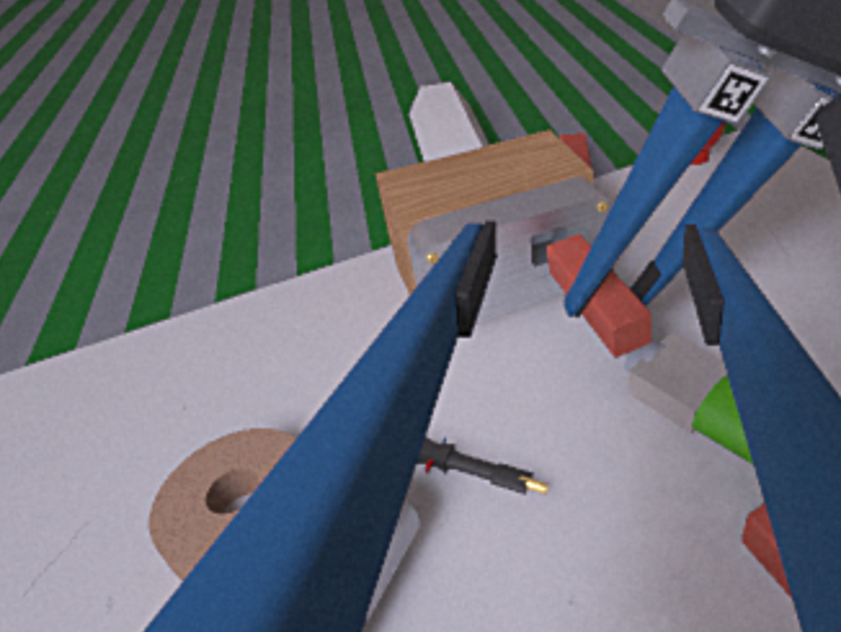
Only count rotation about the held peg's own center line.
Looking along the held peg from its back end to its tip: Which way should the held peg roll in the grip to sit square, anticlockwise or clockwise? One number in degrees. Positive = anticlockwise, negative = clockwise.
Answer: -30.0
